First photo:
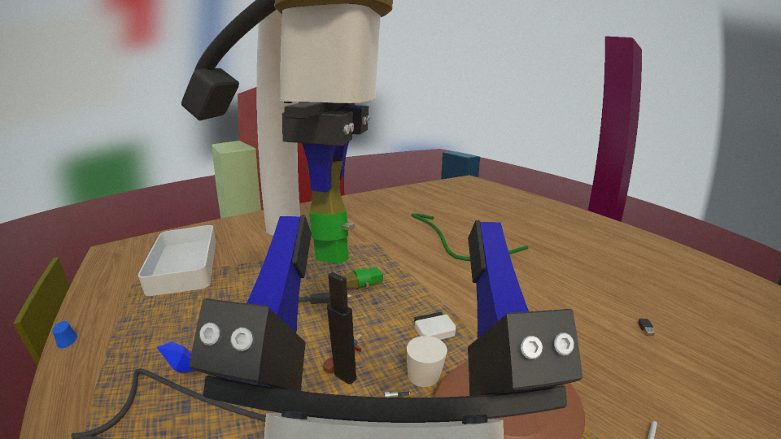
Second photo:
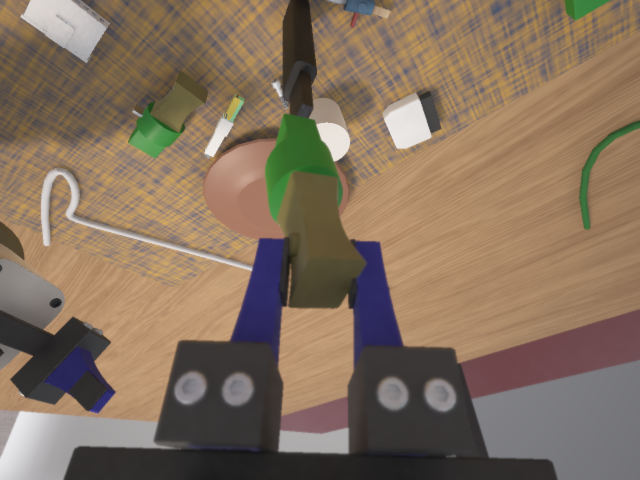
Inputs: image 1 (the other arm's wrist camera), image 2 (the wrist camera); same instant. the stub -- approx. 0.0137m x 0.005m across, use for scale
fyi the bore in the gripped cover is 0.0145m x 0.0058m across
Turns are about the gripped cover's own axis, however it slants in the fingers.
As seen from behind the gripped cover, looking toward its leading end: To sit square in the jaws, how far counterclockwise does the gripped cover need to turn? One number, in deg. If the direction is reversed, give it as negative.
+17
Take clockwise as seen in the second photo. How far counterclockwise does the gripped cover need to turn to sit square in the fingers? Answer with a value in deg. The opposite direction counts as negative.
+17
